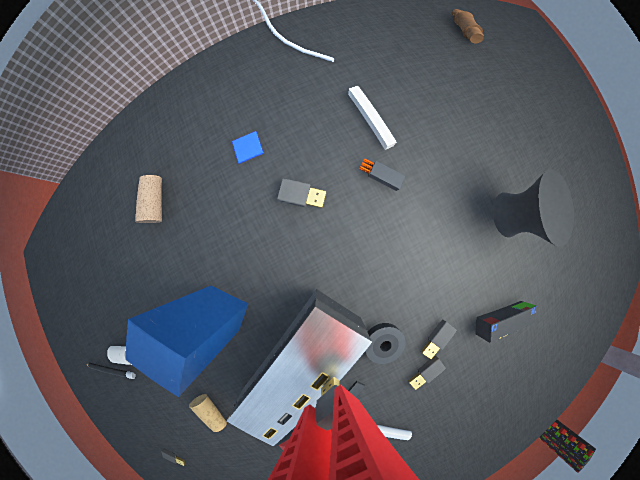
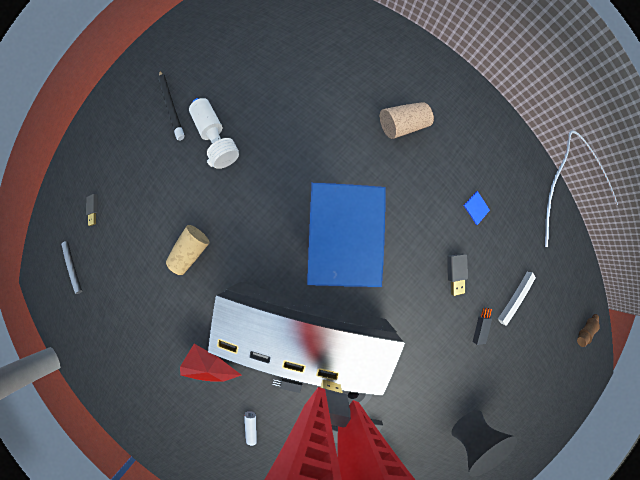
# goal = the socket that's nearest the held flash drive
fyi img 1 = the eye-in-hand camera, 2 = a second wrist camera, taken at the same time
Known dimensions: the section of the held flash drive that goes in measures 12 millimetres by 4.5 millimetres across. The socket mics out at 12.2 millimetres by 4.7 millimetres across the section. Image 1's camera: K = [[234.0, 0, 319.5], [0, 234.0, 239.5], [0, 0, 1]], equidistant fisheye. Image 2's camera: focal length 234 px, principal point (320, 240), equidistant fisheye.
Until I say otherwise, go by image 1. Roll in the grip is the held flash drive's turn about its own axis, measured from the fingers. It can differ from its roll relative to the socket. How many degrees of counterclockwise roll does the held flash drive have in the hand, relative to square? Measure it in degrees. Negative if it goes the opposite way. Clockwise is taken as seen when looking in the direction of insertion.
9
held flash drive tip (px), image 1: (329, 384)
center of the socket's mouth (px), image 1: (319, 381)
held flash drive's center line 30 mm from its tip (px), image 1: (332, 416)
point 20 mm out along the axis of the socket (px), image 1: (319, 401)
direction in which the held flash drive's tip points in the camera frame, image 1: [0.00, 0.00, 1.00]
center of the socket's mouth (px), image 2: (327, 374)
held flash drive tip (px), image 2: (330, 384)
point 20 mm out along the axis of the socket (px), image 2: (328, 393)
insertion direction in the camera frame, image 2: [0.00, 0.00, 1.00]
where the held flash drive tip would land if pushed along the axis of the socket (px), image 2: (330, 382)
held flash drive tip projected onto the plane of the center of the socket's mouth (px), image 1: (329, 382)
